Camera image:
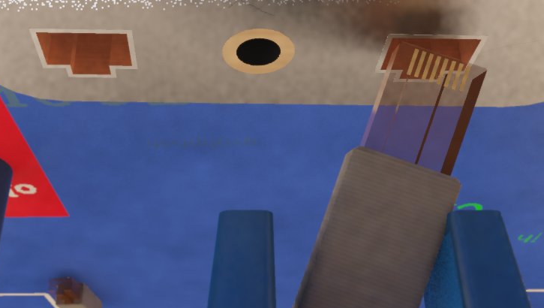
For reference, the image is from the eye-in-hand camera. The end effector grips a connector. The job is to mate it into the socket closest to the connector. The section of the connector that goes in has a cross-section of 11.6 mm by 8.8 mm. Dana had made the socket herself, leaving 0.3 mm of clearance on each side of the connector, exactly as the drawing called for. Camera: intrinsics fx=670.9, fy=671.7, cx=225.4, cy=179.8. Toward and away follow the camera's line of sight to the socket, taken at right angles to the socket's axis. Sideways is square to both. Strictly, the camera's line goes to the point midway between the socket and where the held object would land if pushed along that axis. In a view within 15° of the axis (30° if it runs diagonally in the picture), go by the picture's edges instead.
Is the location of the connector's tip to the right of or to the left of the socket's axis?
Right
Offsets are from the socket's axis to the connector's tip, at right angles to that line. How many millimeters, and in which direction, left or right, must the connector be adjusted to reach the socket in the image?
1 mm, left
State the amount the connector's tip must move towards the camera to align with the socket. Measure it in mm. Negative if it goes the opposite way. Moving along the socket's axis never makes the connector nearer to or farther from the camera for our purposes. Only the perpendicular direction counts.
-3
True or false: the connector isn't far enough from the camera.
True
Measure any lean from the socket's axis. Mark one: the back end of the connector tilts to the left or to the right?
left
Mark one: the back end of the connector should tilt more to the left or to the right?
right
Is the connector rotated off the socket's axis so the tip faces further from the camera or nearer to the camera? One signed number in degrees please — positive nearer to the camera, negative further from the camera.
17.8
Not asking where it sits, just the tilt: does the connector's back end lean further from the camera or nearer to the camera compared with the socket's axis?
Further
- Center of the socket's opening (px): (429,54)
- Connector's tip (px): (438,59)
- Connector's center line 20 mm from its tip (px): (389,200)
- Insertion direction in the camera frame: [0.00, -0.89, 0.45]
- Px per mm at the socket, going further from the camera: 4.2
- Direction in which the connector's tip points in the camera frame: [0.33, -0.94, 0.01]
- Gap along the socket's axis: 3 mm
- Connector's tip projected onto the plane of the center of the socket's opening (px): (434,40)
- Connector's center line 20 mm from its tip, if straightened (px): (461,193)
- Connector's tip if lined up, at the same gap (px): (432,73)
